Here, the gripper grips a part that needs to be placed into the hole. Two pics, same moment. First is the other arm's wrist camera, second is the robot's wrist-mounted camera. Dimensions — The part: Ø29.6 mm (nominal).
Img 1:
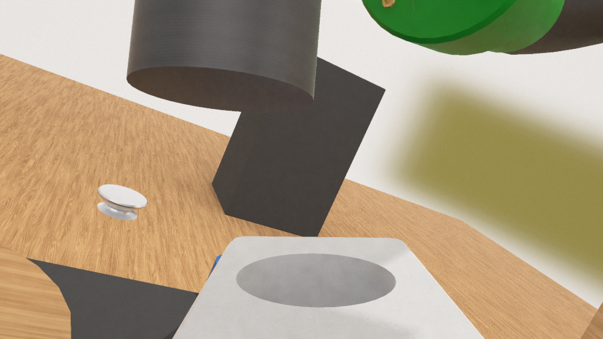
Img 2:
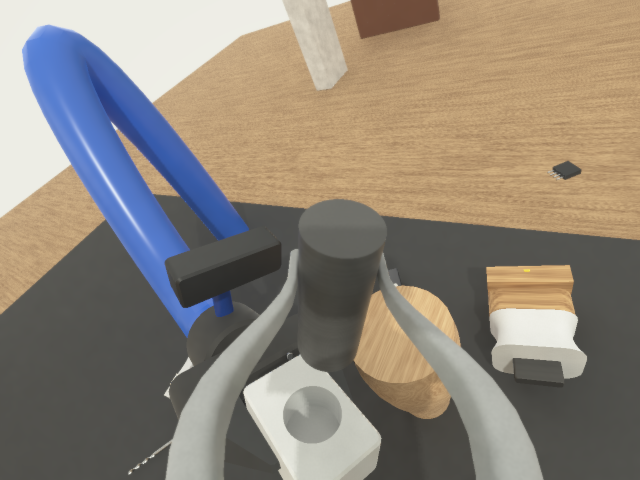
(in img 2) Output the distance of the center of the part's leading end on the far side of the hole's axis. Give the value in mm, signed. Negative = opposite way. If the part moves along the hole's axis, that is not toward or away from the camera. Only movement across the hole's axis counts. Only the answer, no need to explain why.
16.3
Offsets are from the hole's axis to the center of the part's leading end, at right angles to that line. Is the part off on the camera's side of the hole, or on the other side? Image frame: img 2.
the other side
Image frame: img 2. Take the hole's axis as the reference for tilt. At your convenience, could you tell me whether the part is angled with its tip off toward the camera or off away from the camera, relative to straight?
Away
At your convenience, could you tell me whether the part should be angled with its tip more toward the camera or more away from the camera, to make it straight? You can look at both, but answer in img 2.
Toward
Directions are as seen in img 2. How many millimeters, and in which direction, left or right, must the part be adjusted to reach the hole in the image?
7.6 mm, left
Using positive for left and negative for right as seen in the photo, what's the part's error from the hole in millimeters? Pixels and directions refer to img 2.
-7.6 mm
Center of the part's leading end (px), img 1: [222, 93]
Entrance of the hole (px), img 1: [315, 275]
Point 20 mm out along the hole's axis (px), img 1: [317, 170]
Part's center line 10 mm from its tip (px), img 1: [228, 33]
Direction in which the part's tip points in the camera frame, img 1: [-0.08, 0.99, -0.07]
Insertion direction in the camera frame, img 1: [-0.01, 0.99, 0.11]
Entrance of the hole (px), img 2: [312, 412]
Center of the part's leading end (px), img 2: [327, 342]
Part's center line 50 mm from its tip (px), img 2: [336, 277]
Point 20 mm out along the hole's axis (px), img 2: [312, 389]
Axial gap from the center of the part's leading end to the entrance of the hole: 33.3 mm
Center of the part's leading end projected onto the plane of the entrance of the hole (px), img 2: [327, 383]
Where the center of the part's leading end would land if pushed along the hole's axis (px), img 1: [224, 291]
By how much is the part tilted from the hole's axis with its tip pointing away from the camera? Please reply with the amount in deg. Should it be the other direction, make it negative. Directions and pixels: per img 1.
-10
